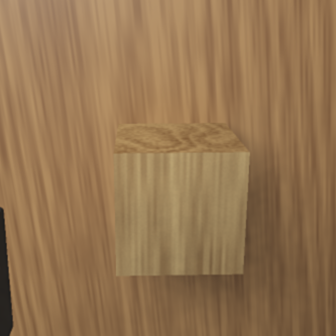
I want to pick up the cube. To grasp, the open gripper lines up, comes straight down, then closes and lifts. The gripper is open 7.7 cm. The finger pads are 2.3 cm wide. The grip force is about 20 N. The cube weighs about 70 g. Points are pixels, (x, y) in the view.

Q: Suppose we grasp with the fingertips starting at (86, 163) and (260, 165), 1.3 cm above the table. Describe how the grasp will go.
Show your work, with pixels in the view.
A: Way in: clear.
The fingers overlap it by 3.6 cm from their tips.
Width at the pads: 4.9 cm
Once gripped, the pads press on it head-on.
Weight: about 70 g
Center of mass: (175, 192), 0.9 cm horizontally from the middle of where it's gripped
The pads can hold that.
Answer: It's held firmly, and lifts cleanly.
